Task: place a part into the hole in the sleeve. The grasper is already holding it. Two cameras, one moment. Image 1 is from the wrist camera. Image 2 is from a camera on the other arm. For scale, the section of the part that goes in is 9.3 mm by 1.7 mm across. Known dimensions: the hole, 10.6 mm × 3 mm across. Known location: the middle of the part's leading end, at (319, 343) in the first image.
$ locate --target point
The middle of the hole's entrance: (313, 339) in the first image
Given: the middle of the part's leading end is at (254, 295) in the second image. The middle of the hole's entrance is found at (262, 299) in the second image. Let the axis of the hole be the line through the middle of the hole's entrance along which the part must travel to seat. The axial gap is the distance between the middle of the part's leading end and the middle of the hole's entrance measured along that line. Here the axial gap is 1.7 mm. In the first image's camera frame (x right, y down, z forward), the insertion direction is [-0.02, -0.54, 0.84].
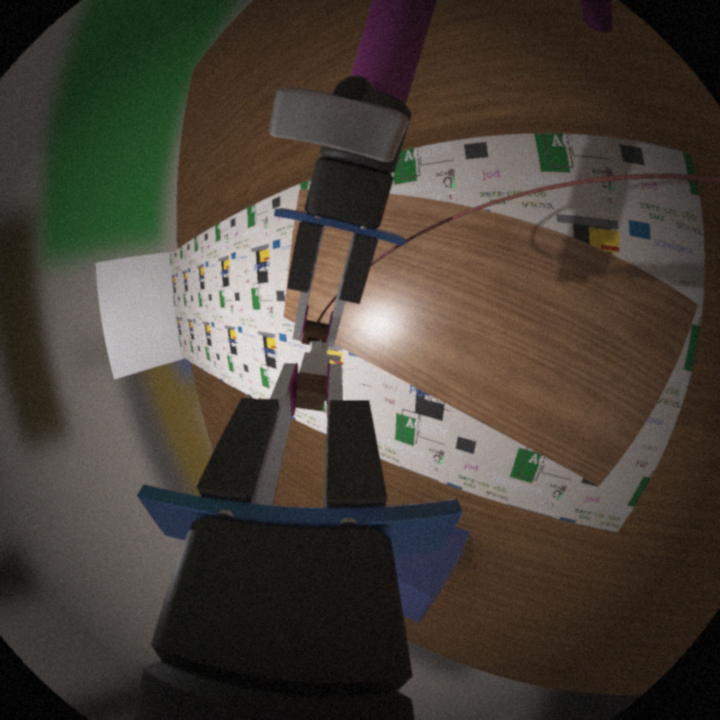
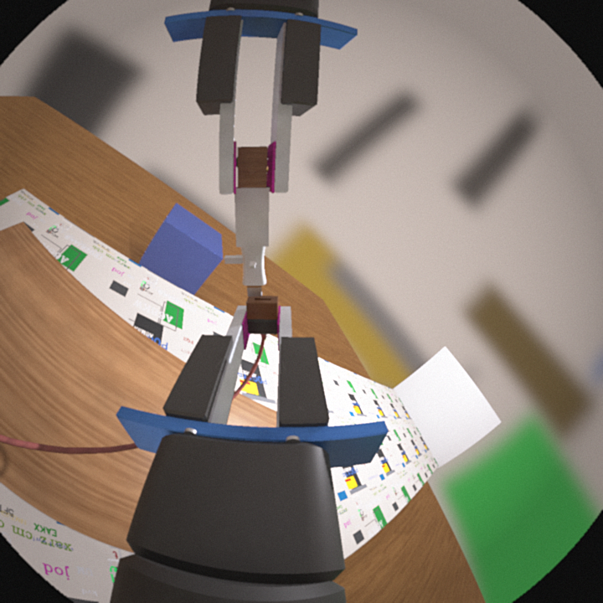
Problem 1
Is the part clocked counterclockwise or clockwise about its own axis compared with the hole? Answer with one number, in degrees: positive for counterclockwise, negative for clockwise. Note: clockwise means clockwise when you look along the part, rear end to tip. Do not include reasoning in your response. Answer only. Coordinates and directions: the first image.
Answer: 4
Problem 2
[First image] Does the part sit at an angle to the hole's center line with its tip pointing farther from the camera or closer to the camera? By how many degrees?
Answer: 10 degrees farther
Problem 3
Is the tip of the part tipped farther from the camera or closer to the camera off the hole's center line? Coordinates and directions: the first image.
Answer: Farther
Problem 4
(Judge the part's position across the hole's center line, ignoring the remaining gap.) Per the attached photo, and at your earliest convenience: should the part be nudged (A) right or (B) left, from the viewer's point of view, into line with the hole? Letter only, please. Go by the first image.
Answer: B
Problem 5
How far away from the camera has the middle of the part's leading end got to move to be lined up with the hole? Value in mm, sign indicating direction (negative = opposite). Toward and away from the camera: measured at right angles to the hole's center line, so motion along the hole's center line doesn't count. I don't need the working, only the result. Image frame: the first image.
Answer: -1
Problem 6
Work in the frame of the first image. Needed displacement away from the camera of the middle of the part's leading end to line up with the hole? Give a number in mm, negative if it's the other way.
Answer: -1
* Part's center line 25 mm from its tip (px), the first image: (317, 354)
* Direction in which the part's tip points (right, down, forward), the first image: [-0.04, -0.38, 0.92]
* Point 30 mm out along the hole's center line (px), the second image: (261, 253)
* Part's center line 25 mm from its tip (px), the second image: (253, 260)
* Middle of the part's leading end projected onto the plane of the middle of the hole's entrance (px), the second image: (254, 298)
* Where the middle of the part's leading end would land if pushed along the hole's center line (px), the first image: (319, 342)
